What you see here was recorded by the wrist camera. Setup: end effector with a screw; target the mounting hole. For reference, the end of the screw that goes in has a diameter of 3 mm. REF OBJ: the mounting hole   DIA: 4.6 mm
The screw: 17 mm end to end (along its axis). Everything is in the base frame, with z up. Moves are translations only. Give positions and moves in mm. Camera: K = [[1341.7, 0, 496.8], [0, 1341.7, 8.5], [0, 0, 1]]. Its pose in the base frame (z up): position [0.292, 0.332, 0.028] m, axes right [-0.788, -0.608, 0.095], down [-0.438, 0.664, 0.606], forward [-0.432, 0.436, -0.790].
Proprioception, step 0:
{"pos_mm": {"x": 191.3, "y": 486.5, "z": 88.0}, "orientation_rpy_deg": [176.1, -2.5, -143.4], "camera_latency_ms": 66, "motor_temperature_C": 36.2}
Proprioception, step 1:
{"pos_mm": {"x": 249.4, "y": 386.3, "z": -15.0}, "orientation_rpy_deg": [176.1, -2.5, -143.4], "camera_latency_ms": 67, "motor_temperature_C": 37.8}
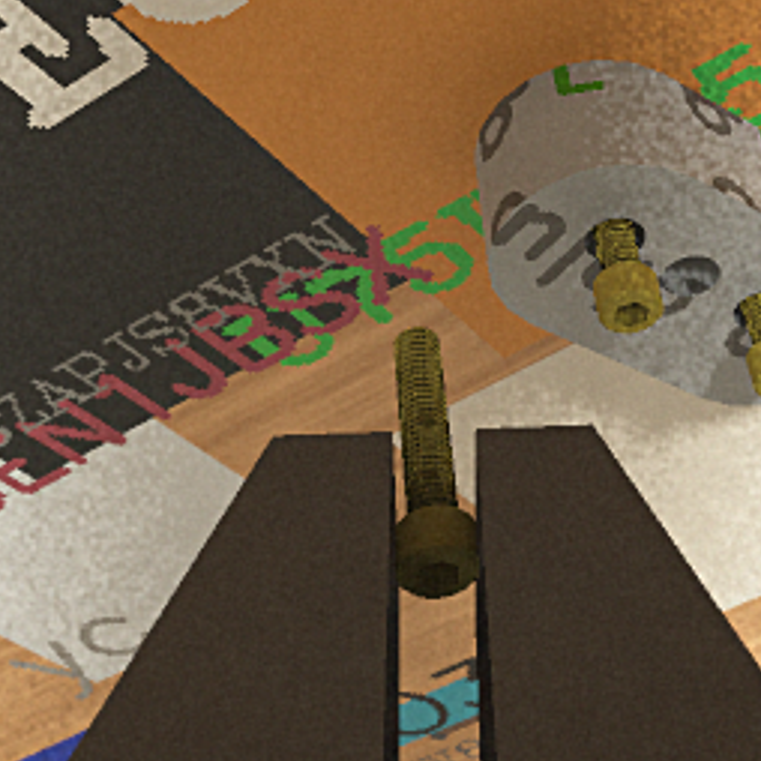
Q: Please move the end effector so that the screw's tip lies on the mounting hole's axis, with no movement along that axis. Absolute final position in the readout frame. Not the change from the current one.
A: {"x": 227.4, "y": 380.4, "z": -15.0}

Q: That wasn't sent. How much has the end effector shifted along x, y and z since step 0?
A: {"x": 58.1, "y": -100.2, "z": -103.0}
